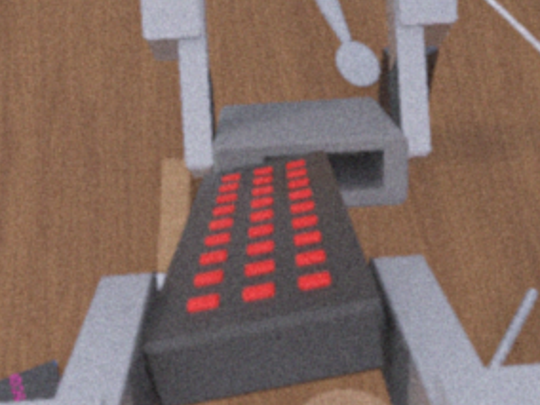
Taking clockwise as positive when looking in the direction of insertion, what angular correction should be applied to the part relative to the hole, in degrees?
9°
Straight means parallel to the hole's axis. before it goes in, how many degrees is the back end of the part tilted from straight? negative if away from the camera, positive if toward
+3°
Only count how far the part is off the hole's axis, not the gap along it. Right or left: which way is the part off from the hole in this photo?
It's off to the left.
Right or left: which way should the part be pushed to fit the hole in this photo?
It should be pushed to the right.
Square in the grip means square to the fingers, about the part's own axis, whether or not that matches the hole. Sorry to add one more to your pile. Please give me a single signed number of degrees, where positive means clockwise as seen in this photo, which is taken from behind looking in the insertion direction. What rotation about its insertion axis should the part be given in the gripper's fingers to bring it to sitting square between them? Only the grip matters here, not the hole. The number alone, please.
9
